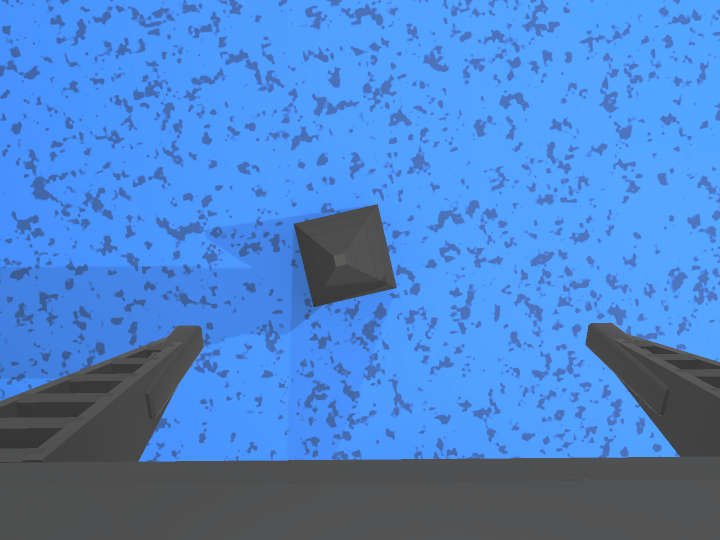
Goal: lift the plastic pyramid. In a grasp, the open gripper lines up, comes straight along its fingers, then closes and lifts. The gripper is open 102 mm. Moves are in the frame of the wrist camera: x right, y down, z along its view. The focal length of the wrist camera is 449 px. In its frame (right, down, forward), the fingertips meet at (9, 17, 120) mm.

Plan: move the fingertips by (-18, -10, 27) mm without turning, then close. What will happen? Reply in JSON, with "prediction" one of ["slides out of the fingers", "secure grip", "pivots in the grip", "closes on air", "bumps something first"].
{"prediction": "closes on air"}

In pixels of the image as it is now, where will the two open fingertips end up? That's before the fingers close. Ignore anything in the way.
(176, 292) and (489, 290)

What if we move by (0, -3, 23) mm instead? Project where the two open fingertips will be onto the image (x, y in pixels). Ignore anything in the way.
(228, 315) and (549, 313)

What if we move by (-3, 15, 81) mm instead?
(260, 343) and (488, 341)
